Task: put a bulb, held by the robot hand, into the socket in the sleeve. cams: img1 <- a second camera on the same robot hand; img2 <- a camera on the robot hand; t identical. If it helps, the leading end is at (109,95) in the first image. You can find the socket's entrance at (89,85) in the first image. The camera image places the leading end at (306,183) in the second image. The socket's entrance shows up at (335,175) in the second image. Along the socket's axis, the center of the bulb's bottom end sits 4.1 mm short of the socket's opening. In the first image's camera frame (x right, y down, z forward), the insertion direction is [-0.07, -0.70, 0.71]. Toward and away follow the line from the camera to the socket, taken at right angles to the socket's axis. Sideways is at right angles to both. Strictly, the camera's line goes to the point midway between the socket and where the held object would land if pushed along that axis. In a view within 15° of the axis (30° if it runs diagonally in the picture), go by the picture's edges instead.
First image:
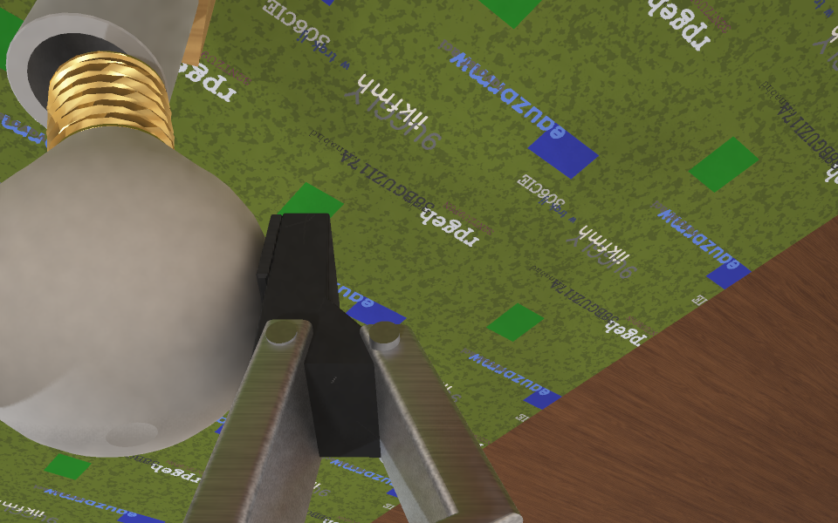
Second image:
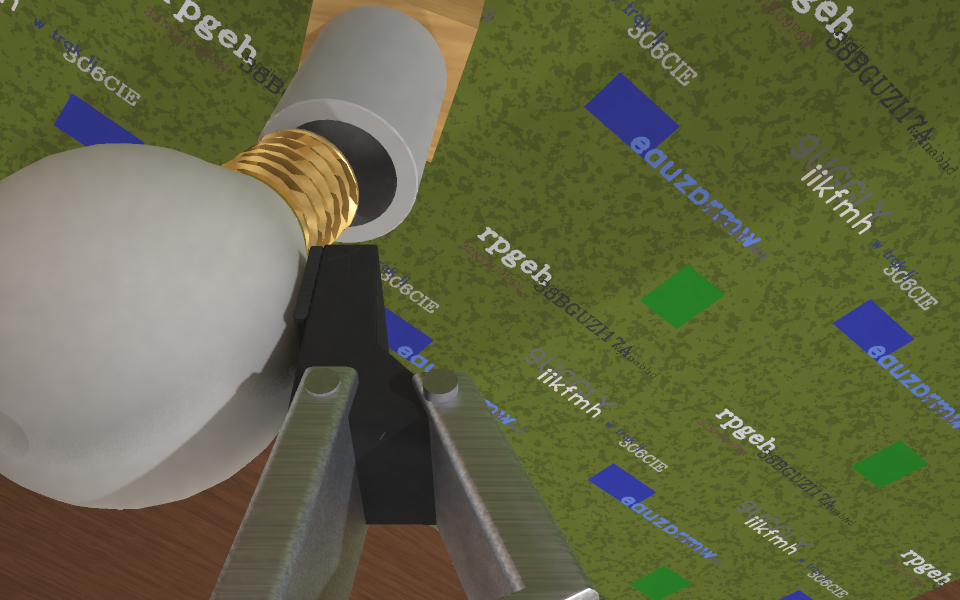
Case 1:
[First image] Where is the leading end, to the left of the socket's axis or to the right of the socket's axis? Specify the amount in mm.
Right, 5 mm

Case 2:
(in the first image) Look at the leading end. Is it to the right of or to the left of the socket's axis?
Right

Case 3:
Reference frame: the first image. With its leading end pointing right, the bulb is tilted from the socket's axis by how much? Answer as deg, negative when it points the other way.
-15

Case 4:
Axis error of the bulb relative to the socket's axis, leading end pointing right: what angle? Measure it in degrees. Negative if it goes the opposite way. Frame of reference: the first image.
-15
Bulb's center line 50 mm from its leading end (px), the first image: (120,261)
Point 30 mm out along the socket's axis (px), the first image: (54,164)
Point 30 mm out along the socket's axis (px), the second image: (301,257)
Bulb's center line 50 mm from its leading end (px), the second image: (168,297)
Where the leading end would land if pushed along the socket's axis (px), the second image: (310,173)
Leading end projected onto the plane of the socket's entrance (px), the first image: (113,85)
